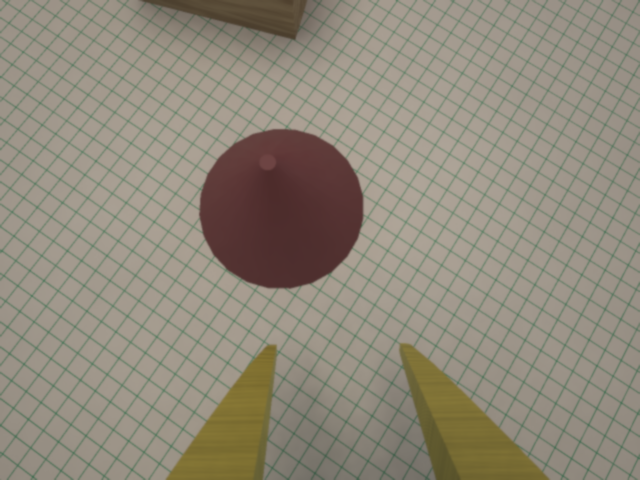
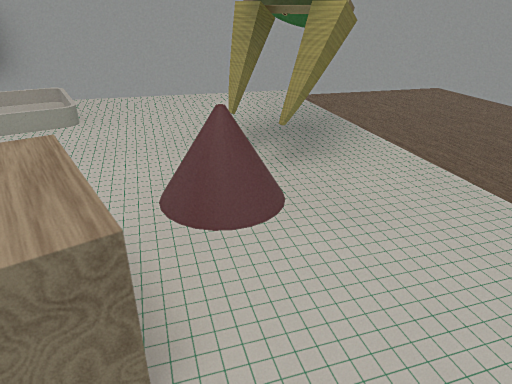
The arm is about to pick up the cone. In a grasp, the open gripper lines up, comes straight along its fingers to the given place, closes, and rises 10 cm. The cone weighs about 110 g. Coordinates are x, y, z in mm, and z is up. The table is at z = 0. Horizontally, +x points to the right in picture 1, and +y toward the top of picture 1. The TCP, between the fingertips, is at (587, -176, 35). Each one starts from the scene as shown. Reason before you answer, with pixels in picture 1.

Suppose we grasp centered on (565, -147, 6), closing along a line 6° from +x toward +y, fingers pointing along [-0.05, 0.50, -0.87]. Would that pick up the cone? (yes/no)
Open fingertips: (235, 282) and (335, 271)
Their height above the table: 6 mm
Way in: clear.
The fingers overlap it by 2 mm from their tips.
They only catch its edge, so the first finger pushes it aside.
Answer: no

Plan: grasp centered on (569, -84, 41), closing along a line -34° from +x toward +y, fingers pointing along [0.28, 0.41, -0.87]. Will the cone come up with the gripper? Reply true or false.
Open fingertips: (245, 85) and (340, 147)
Their height above the table: 41 mm
Way in: clear.
Between the pads: nothing. They close 7 mm to the side of it.
Answer: false

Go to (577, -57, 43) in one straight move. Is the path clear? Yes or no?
Path of the gripper's tip: (338, 347) to (313, 52)
Height above the table: 35 mm to 43 mm
After 48 mm, a finger hits the cone at (267, 221).
Answer: No
